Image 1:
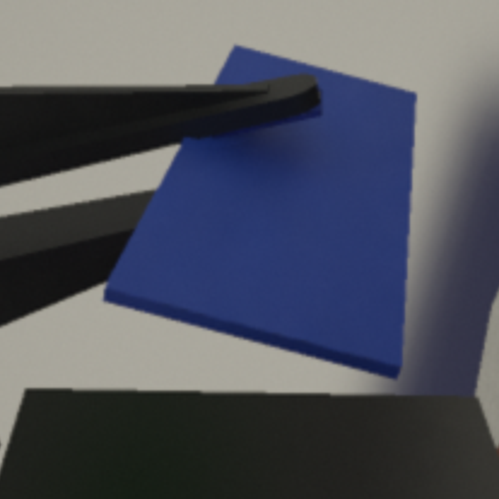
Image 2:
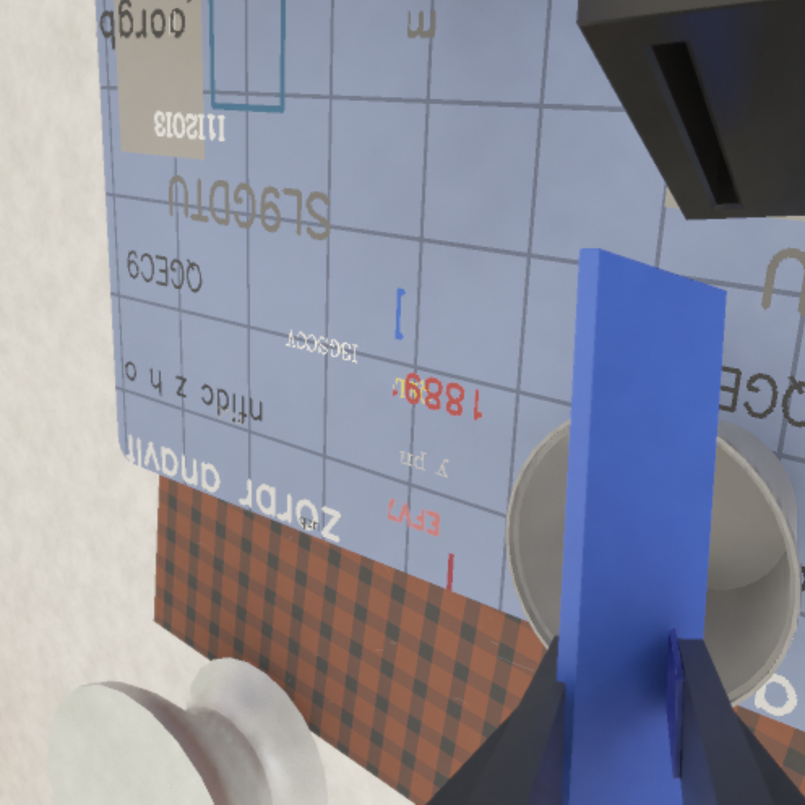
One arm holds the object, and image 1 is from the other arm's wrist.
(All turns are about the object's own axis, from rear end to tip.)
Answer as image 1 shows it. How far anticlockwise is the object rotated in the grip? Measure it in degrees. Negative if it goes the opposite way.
-27

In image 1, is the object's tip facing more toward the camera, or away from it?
toward

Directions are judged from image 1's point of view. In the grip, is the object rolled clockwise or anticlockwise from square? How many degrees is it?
clockwise, 27 deg

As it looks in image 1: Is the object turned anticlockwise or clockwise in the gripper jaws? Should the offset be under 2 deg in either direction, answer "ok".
clockwise
